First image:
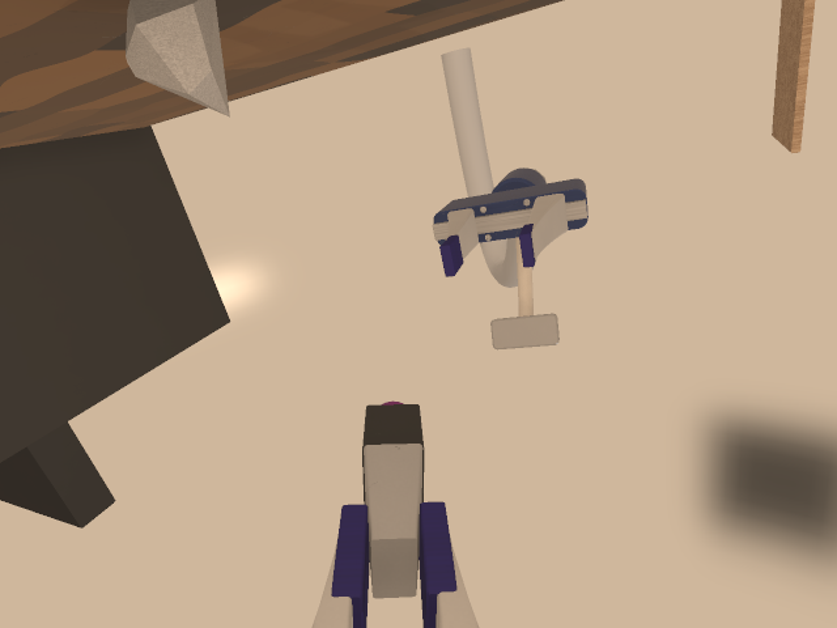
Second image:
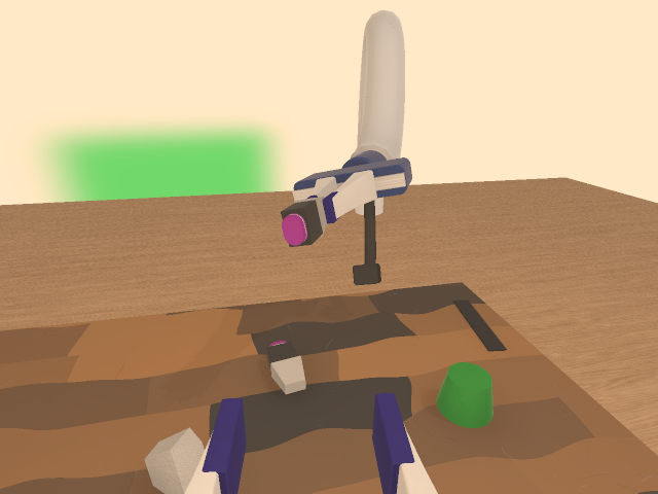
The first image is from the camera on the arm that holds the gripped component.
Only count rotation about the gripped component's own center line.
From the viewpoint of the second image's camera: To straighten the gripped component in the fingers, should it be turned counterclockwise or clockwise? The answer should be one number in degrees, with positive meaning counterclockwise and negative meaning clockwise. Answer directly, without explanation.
0
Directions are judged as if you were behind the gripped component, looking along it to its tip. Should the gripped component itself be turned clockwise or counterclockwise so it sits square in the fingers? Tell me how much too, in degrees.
0°
